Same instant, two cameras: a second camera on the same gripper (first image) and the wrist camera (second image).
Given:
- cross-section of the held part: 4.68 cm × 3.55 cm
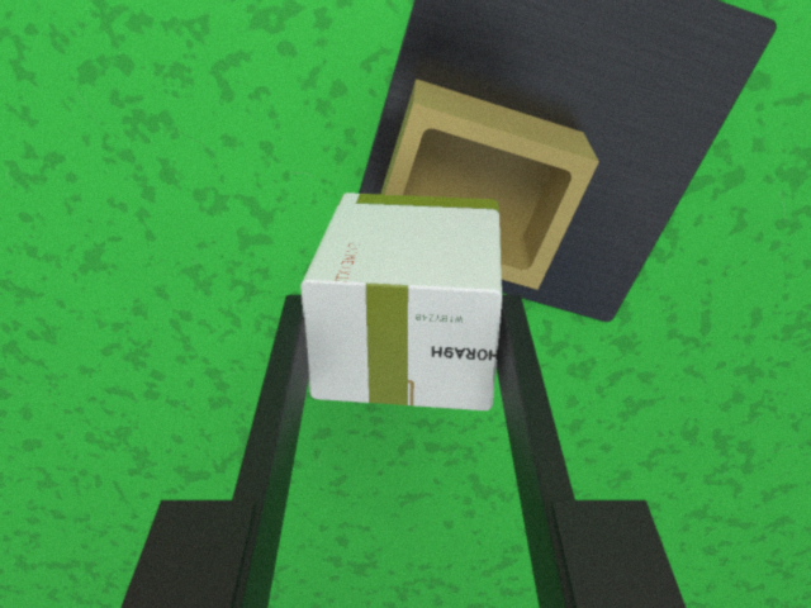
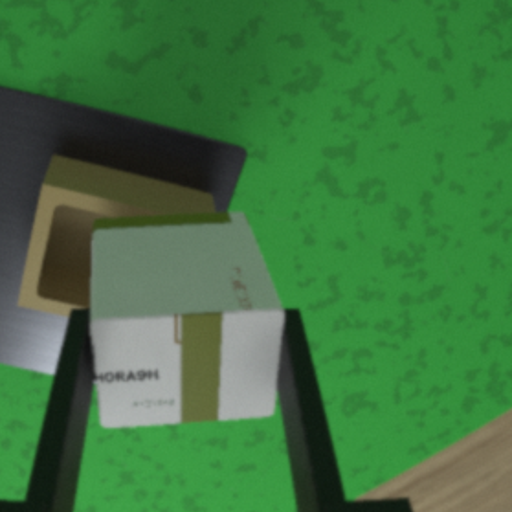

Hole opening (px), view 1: (479, 202)
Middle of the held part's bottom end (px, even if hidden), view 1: (418, 249)
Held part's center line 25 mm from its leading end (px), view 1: (411, 289)
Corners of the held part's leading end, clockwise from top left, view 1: (343, 193), (497, 200), (489, 301), (347, 293)
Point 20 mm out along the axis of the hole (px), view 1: (483, 230)
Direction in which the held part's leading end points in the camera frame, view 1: [0.10, -0.51, 0.85]
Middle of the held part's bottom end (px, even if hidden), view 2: (170, 264)
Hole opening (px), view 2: (113, 267)
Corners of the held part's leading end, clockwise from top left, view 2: (94, 219), (244, 212), (239, 305), (101, 313)
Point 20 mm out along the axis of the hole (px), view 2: (111, 298)
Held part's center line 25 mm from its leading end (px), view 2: (177, 308)
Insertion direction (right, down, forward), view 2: [-0.05, -0.55, 0.83]
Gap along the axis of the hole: 15.0 mm
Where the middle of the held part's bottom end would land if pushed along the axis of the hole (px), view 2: (169, 242)
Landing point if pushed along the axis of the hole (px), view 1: (420, 227)
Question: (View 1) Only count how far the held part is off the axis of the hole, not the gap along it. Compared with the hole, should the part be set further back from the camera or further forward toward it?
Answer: Further forward
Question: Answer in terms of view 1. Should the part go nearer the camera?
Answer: Yes
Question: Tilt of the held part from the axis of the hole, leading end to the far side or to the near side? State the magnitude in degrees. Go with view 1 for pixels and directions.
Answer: 1° to the far side
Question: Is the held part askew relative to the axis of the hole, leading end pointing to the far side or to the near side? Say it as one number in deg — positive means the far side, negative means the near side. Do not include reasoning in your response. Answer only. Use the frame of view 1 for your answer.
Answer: 1
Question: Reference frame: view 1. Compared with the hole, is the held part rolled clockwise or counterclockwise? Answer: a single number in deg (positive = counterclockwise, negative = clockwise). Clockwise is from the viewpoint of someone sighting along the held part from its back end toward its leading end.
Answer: 17
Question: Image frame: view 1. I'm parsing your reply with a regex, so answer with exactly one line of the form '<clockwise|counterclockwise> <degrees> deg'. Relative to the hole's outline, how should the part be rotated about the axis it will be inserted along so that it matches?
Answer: clockwise 17 deg
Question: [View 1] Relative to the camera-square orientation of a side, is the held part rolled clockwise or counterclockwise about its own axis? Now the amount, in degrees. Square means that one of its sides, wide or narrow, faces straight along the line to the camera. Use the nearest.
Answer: 9° counterclockwise
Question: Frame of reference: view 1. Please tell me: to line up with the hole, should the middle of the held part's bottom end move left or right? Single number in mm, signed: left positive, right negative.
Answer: -19.5
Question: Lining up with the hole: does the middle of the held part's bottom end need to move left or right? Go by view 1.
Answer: Right
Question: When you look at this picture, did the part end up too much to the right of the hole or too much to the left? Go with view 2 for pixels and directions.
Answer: right
